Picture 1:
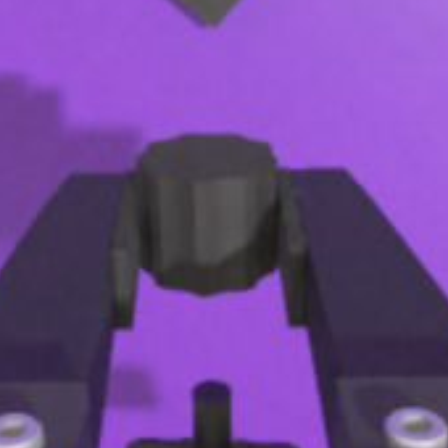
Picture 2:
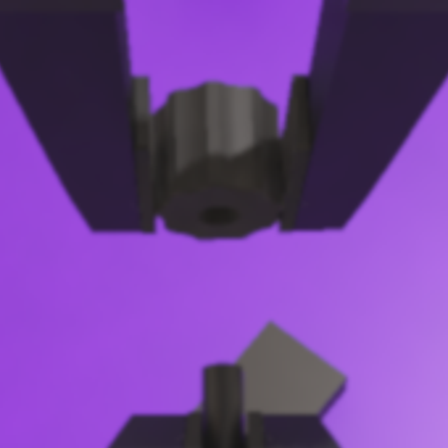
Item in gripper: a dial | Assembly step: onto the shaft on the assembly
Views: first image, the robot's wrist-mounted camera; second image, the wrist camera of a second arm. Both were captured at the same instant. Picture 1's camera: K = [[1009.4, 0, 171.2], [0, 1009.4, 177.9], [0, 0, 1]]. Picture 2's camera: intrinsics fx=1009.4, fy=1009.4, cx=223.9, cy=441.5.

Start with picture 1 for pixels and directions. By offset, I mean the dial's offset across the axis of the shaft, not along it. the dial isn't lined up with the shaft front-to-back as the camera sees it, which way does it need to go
back, away from the camera
